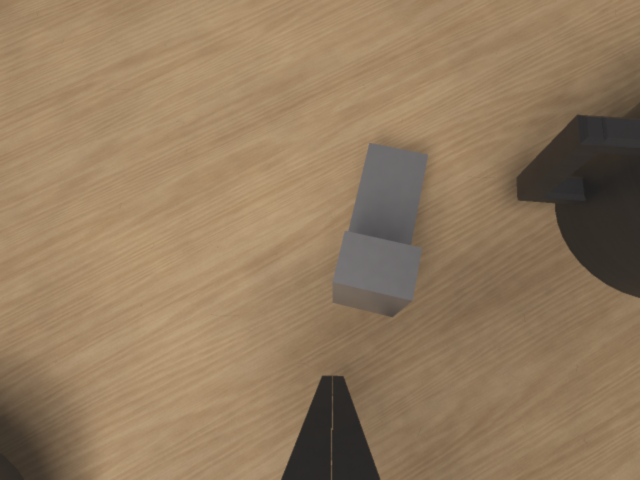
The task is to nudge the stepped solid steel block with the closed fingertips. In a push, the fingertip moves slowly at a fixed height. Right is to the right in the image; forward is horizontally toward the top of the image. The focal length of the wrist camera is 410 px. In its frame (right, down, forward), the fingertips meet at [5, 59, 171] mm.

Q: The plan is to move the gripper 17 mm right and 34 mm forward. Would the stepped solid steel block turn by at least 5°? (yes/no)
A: no

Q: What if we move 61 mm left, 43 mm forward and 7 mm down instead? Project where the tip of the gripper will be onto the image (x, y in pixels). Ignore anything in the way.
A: [200, 283]

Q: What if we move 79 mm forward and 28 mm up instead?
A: [330, 177]
